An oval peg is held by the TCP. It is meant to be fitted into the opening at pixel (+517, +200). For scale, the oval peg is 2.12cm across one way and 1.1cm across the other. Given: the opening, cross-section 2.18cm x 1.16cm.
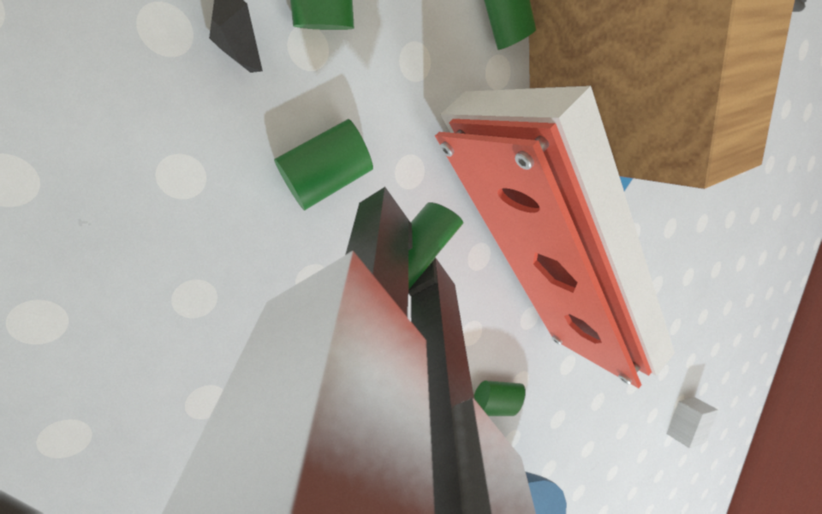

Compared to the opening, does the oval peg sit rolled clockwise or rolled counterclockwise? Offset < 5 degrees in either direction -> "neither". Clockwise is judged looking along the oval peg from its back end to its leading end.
counterclockwise

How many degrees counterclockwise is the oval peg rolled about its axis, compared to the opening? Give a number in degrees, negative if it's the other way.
9

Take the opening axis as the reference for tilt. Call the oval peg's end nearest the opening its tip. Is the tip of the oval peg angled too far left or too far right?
Too far left

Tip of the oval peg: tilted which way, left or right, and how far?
5° to the left

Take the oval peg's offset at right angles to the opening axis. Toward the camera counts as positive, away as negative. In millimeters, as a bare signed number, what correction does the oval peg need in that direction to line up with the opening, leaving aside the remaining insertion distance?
-16

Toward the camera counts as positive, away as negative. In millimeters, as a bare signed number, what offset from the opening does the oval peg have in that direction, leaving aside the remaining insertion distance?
16

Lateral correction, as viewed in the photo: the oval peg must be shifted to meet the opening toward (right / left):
Right

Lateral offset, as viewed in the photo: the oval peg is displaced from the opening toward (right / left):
Left

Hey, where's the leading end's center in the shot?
[444, 213]

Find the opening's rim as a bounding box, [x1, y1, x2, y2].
[497, 188, 540, 212]

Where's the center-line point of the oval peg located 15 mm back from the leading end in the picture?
[414, 248]

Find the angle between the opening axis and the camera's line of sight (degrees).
64 degrees

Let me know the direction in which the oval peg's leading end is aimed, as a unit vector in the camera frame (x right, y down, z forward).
[0.64, -0.76, 0.14]

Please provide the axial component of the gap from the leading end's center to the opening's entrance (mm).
29 mm

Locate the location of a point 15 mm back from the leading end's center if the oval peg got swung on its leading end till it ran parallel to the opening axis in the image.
[412, 244]

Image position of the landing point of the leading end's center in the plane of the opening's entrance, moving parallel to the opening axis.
[502, 156]

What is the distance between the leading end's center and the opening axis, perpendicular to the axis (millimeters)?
22 mm
